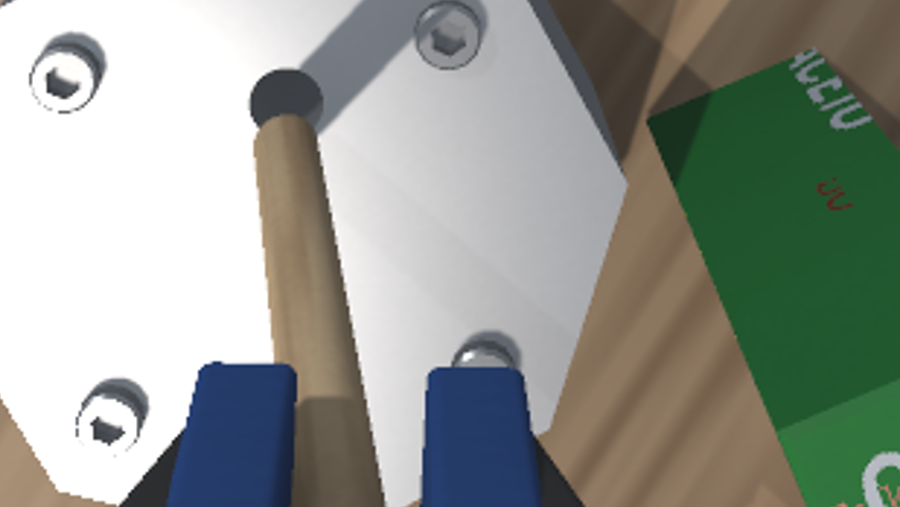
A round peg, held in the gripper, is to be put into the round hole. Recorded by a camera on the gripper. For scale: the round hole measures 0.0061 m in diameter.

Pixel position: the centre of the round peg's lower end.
(285, 144)
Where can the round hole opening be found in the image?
(286, 104)
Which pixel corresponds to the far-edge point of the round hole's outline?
(279, 139)
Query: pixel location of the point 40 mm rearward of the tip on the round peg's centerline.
(334, 493)
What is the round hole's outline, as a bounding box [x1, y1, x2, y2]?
[249, 68, 323, 139]
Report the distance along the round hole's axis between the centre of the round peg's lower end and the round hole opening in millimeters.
2.8 mm
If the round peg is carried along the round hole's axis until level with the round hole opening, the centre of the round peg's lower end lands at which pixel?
(288, 130)
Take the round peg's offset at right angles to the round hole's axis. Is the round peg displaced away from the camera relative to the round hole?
Yes
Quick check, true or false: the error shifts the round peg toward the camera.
False
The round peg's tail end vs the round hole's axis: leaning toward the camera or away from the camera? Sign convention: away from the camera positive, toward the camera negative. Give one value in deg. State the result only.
3
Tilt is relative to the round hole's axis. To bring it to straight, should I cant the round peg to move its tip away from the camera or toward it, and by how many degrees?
Tip away from the camera, 3°
